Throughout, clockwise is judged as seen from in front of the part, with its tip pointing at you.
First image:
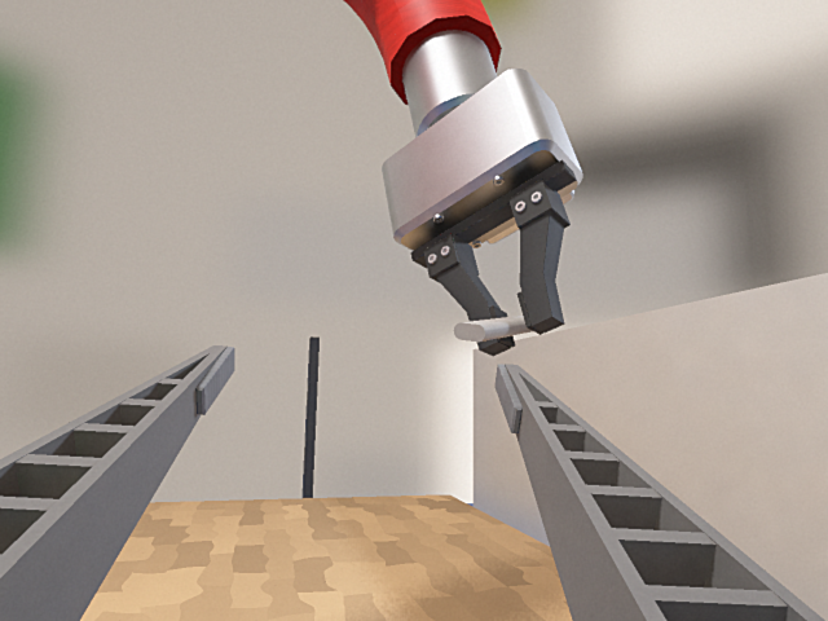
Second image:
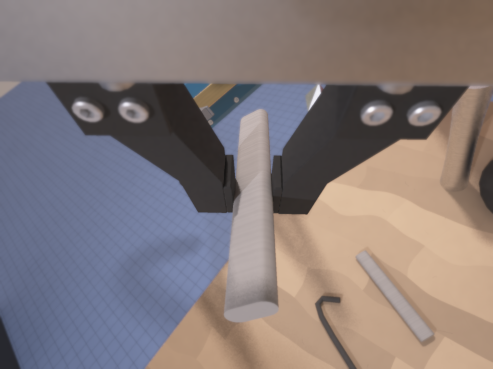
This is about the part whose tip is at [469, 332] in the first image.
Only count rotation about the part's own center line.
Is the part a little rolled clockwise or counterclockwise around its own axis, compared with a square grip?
clockwise
